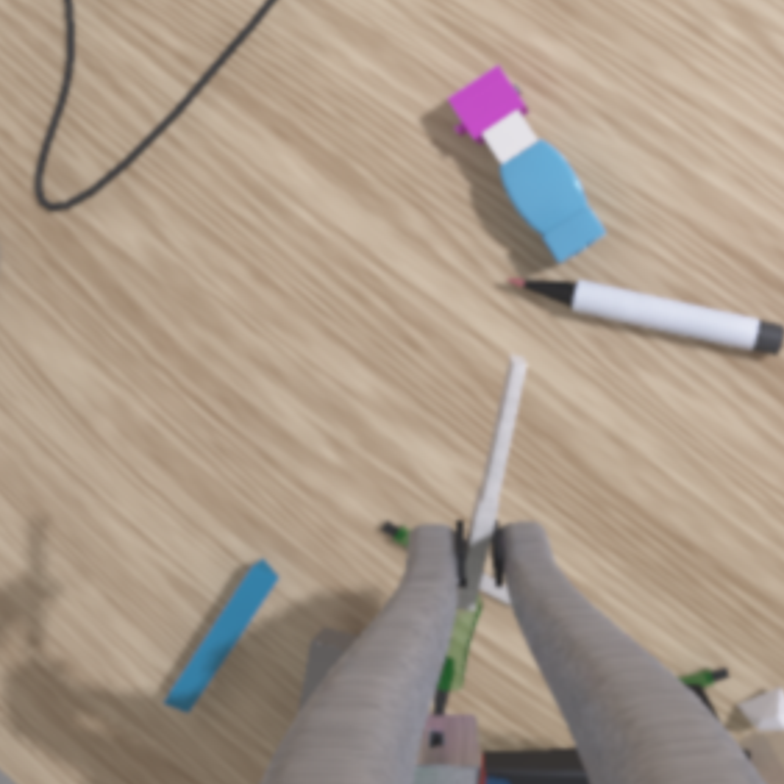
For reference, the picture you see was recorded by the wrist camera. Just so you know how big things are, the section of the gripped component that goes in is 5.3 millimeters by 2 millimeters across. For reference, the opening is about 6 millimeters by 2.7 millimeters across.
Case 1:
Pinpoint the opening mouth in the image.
(436, 738)
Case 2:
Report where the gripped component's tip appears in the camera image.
(438, 709)
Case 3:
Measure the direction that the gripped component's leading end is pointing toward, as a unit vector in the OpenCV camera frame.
[-0.19, 0.98, 0.06]
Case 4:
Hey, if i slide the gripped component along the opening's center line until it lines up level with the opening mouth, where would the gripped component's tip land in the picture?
(437, 734)
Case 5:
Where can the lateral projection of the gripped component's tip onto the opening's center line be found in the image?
(437, 713)
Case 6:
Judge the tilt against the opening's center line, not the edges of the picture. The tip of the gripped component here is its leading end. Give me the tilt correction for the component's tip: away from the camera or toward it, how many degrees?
Toward the camera, 1.8°
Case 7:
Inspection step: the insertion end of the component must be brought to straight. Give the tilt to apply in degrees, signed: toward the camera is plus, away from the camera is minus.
1.8°
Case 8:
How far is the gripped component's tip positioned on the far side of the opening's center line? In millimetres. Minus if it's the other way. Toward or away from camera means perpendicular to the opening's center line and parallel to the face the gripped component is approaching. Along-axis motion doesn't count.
1.4
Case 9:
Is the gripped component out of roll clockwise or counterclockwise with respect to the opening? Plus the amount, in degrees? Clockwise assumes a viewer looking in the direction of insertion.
Can't tell exactly from this view: somewhere between 17.0° clockwise and 26.0° counterclockwise. A closer look or another angle would help.
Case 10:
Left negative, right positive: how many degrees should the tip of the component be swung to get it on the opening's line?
9.0°
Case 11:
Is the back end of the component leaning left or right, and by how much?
Right, 9.0°
